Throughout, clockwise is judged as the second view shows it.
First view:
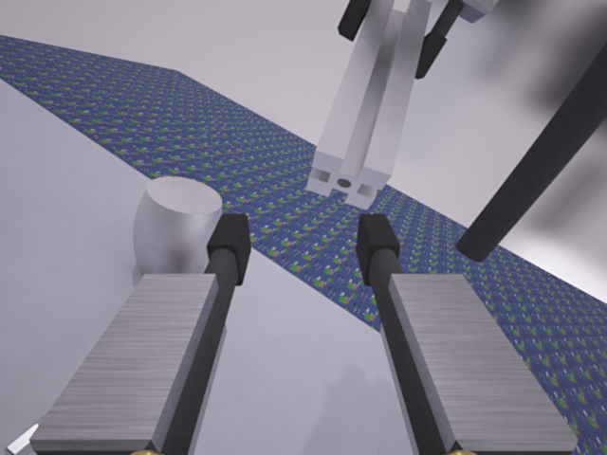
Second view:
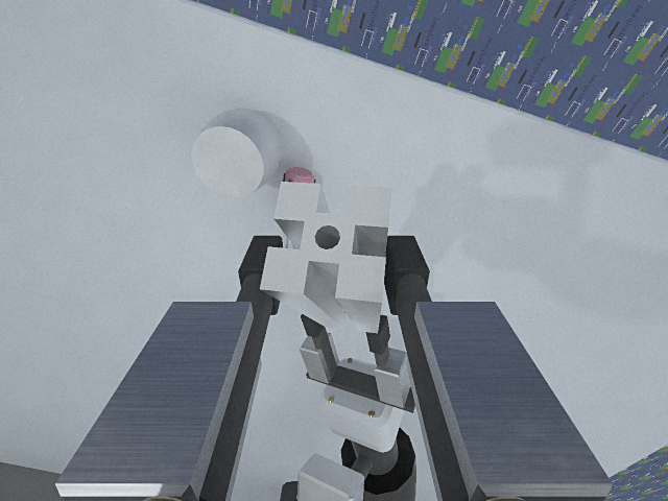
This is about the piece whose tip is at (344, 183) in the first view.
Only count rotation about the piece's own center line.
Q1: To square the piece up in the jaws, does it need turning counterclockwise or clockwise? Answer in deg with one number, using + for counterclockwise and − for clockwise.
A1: 7
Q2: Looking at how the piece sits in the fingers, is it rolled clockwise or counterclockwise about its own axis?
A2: Clockwise
